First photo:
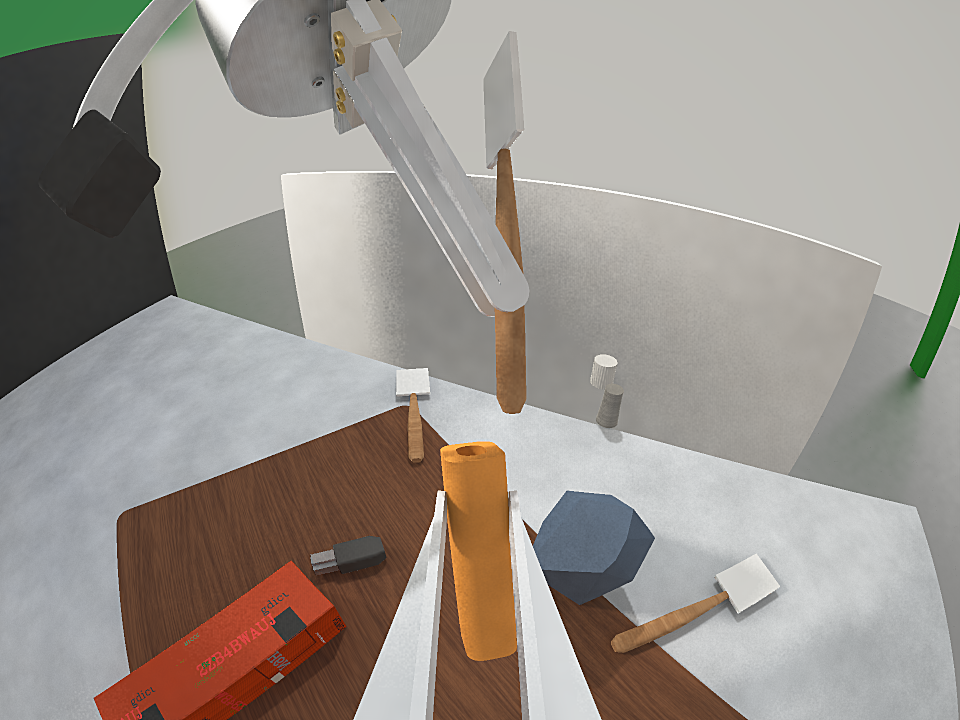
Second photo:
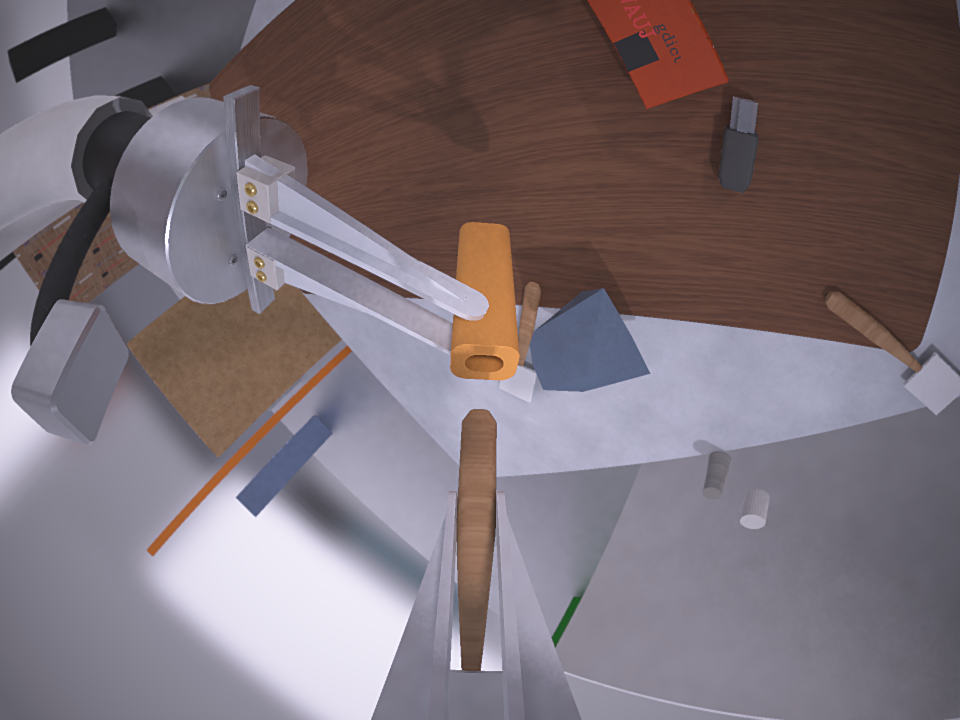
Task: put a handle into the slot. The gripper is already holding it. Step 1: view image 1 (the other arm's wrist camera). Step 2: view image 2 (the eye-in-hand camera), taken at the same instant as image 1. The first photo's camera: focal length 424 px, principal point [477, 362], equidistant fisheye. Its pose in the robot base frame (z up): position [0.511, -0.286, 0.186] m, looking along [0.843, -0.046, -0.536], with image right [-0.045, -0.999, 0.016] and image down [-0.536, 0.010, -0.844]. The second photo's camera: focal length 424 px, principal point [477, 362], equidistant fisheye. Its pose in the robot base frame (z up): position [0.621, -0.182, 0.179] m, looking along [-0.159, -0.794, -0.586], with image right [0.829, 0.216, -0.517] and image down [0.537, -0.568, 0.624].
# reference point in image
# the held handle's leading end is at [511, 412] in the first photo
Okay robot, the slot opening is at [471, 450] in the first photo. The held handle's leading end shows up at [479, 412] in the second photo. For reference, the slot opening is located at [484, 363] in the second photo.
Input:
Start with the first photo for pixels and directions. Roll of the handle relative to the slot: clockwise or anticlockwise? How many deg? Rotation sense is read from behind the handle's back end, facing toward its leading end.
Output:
anticlockwise, 4°
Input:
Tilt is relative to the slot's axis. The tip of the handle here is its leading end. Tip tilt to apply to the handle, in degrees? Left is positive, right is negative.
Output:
-3°
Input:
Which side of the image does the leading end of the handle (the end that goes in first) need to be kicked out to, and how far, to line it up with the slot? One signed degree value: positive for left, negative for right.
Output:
-3°
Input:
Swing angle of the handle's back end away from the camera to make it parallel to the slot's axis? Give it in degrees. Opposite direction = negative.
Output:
0
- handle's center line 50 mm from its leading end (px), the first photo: [507, 244]
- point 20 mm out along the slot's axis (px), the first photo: [465, 383]
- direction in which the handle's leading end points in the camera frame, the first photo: [0.02, 1.00, 0.04]
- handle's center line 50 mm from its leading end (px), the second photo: [474, 564]
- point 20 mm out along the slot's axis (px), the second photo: [484, 416]
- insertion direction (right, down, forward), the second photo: [0.01, -0.77, 0.64]
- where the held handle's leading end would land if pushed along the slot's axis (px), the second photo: [479, 387]
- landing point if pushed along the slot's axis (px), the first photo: [513, 445]
